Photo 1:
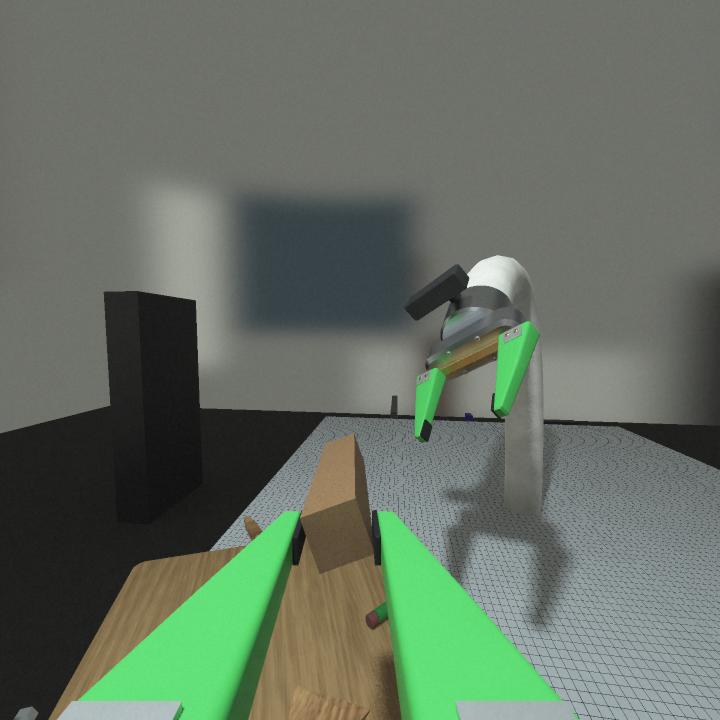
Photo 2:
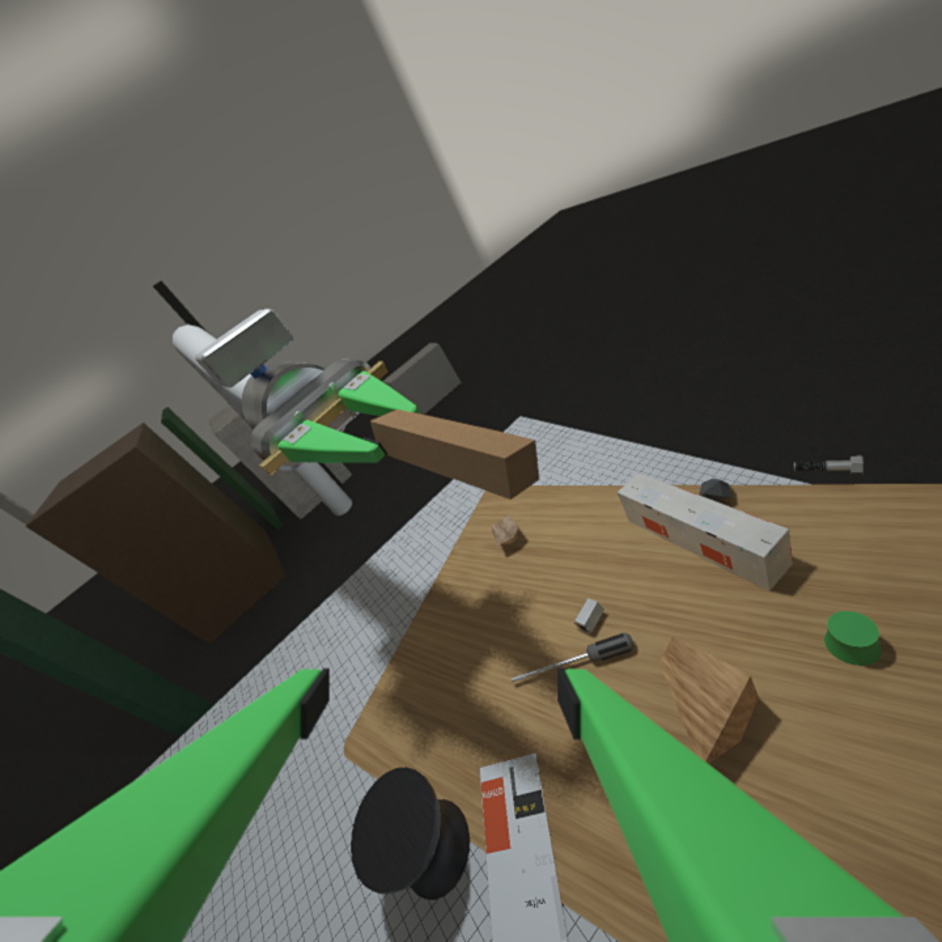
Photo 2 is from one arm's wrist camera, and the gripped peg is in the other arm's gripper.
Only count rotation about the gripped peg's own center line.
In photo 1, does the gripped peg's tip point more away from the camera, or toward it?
away
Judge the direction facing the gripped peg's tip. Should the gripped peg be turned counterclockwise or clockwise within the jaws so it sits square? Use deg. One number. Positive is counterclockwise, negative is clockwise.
20
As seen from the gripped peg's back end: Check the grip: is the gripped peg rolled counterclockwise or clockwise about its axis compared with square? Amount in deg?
counterclockwise, 20°
